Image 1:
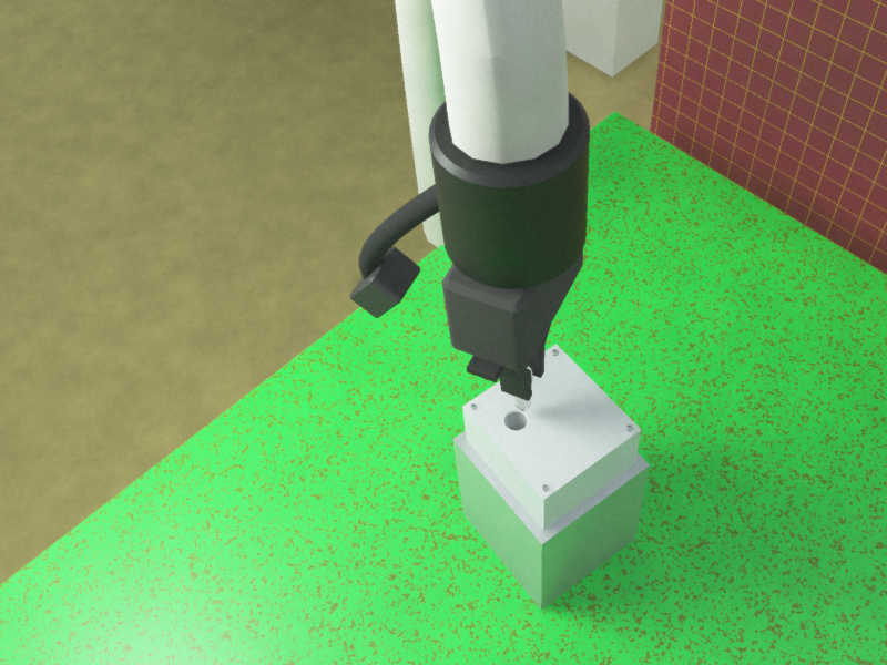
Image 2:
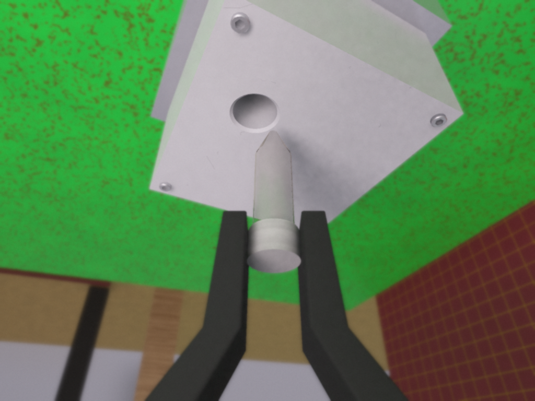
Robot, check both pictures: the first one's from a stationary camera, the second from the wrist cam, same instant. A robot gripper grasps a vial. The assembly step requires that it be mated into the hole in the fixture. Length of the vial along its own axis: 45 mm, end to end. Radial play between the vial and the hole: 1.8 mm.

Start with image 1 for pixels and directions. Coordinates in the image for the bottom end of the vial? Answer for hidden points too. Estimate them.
x=523, y=409

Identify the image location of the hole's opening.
x=516, y=420

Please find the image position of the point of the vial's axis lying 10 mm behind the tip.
x=522, y=401

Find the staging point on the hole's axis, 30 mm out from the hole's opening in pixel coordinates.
x=515, y=397

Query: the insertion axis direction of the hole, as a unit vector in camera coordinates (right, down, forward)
[0.07, 0.58, 0.81]

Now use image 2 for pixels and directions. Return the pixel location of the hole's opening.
x=254, y=114

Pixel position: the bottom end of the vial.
x=273, y=133

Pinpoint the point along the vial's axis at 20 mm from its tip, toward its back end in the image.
x=273, y=182

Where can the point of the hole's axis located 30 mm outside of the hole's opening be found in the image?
x=252, y=187

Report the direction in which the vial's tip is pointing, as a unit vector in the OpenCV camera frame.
[0.00, -0.81, 0.58]

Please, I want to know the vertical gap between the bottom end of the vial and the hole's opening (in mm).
7

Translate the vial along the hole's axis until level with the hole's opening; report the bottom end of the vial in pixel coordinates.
x=272, y=119

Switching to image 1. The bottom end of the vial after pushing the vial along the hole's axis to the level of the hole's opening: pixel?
x=523, y=414

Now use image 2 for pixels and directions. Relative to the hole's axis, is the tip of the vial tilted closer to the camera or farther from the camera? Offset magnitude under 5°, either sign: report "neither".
neither

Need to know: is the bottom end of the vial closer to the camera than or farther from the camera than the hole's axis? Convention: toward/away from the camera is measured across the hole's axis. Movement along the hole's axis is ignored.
Farther

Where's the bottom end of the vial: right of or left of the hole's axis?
Right

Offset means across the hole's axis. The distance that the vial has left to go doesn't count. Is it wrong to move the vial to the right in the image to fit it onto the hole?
Yes
